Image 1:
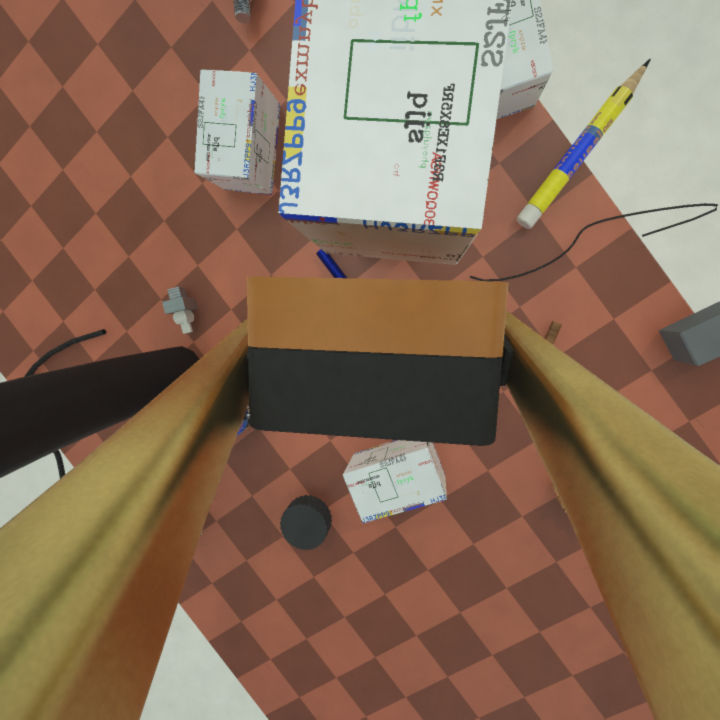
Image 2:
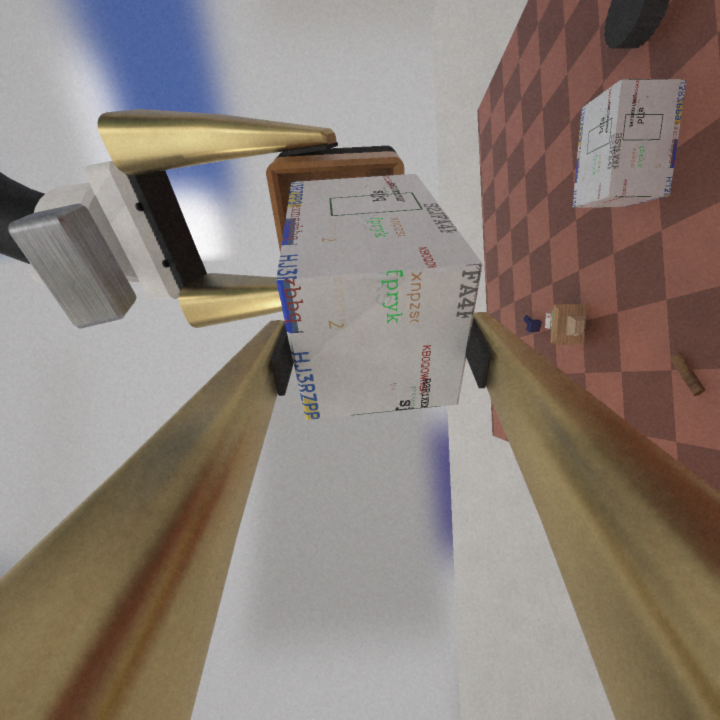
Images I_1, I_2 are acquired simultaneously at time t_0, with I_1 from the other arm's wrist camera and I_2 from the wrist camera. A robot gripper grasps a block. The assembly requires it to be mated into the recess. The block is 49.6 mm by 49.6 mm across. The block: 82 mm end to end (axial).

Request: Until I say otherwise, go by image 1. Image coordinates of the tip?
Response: (384, 245)
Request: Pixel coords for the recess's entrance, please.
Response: (382, 285)
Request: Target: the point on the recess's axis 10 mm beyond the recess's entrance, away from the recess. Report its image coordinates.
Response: (383, 249)
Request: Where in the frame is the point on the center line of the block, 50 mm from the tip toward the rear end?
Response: (403, 71)
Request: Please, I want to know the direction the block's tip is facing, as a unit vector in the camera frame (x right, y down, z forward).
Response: [-0.11, 0.99, 0.11]
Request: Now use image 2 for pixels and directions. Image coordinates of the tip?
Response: (357, 237)
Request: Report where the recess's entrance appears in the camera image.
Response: (340, 230)
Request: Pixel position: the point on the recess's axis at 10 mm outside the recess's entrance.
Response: (340, 237)
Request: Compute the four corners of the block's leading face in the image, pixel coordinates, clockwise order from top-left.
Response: (294, 183), (413, 175), (409, 281), (310, 289)
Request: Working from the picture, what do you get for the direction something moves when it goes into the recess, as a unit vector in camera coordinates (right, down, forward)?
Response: [-0.05, -0.59, 0.81]
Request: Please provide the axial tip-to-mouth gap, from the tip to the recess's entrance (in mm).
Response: 12.2 mm
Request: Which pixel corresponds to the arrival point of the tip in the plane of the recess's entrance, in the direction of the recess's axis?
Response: (356, 228)
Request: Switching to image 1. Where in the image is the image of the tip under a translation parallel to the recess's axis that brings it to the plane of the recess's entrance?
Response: (383, 286)
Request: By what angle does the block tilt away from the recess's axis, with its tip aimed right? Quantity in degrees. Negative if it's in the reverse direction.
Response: -4
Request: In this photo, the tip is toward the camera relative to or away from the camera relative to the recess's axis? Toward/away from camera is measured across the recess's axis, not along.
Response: Away
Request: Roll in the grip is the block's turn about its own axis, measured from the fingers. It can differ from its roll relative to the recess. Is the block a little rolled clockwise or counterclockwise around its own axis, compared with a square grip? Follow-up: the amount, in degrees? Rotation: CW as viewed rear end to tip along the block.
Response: 0°
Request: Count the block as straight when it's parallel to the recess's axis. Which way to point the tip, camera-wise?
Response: Away from the camera.
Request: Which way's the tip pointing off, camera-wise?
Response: Toward the camera.
